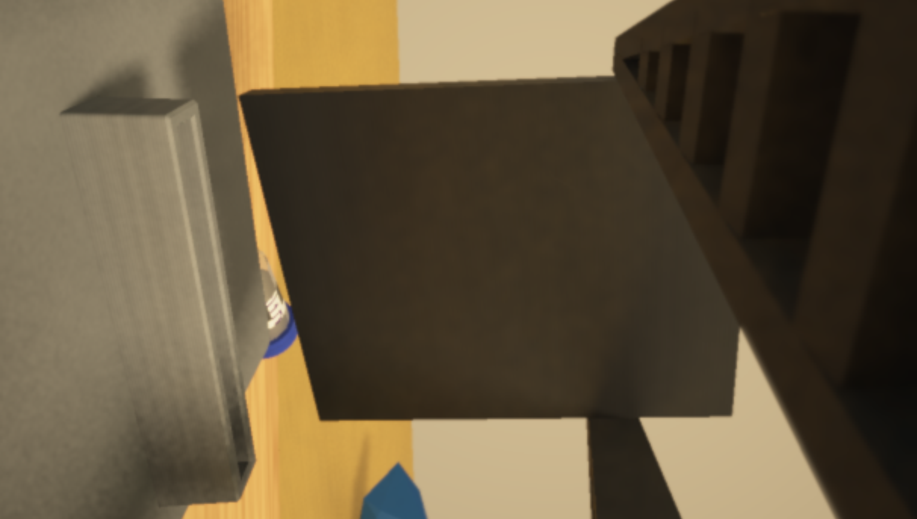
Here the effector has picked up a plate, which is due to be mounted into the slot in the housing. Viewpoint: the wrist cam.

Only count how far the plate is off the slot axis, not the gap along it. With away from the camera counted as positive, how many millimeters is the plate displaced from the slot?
6.8 mm

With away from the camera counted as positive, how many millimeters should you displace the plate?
-6.8 mm

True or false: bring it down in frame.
True

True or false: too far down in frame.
False

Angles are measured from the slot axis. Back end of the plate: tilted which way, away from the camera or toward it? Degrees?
Toward the camera, 11°
